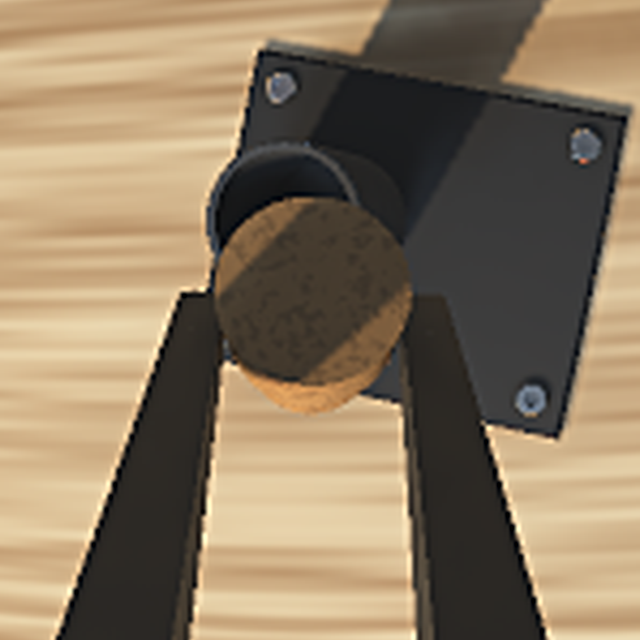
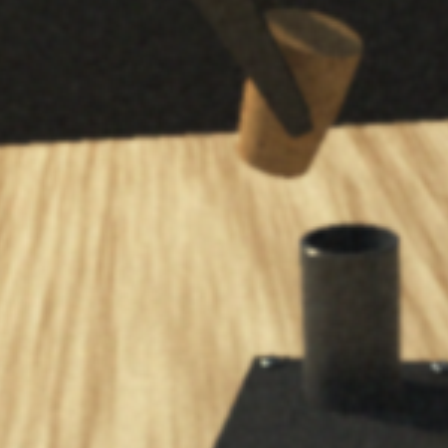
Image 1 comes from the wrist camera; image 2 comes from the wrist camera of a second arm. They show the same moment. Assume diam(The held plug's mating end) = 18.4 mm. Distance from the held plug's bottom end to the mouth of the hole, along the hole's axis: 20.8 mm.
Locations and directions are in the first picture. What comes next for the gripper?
Swing the held plug's rear end 13 degrees left and 17 degrees down in the image, pivoting on its leading end. Move the held plug 9 mm left and 16 mm up in the image. Then push it straight in.
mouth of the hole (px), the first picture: (282, 220)
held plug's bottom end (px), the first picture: (311, 351)
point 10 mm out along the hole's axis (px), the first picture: (263, 220)
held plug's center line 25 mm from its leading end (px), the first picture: (312, 297)
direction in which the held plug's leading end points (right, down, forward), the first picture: [0.07, 0.45, 0.89]
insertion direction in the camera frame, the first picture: [0.30, 0.16, 0.94]
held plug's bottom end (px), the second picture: (273, 158)
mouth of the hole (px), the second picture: (349, 238)
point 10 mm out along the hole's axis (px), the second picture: (348, 193)
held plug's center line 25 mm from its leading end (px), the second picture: (308, 46)
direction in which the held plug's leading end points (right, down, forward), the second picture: [-0.29, 0.81, 0.52]
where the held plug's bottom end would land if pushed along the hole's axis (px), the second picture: (277, 256)
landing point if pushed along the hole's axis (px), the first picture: (347, 338)
